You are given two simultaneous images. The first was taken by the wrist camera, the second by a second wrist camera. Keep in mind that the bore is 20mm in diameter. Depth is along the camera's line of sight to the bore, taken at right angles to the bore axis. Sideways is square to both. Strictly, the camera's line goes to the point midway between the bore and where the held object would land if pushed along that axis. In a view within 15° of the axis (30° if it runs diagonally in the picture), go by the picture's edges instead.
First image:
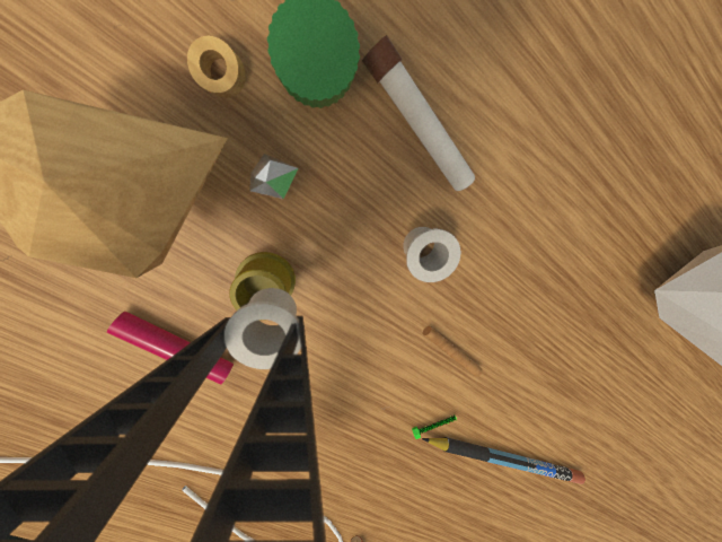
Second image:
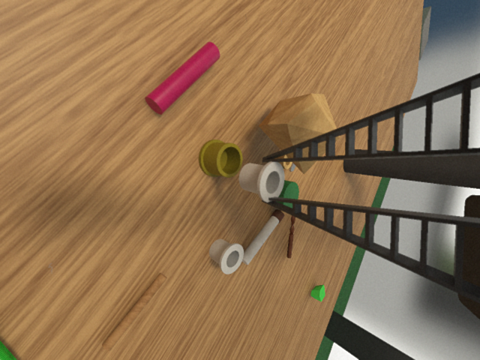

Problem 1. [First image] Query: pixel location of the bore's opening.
(258, 296)
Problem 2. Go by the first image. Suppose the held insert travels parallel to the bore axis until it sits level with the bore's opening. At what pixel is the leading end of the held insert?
(279, 290)
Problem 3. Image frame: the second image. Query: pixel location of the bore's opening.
(230, 160)
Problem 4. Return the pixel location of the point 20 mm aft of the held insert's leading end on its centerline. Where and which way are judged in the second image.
(272, 182)
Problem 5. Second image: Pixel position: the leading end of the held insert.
(248, 176)
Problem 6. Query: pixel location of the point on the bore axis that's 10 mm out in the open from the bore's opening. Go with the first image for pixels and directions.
(253, 306)
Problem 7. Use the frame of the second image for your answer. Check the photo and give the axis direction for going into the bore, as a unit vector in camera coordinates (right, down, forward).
[-0.70, -0.16, 0.70]
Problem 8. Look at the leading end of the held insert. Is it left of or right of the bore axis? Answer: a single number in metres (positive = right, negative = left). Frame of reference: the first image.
0.0073
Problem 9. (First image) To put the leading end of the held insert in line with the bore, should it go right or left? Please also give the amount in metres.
left, 0.0073 m
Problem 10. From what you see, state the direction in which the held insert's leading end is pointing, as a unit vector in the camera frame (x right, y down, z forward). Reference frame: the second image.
[-0.71, -0.18, 0.69]
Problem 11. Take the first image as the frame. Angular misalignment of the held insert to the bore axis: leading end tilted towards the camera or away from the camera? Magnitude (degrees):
away, 1°
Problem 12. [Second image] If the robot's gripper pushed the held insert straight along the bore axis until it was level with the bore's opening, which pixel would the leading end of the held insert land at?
(231, 173)
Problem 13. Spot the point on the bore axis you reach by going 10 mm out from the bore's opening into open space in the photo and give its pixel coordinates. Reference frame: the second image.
(240, 162)
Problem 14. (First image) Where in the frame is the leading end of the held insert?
(272, 309)
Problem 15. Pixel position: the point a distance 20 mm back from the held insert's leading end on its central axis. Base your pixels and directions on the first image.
(264, 337)
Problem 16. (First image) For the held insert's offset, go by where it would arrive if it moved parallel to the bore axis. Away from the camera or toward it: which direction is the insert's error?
Toward the camera.
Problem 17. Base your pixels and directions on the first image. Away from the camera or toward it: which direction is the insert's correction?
Away from the camera.
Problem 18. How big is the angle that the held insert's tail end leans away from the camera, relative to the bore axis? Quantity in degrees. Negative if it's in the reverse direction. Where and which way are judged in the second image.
1
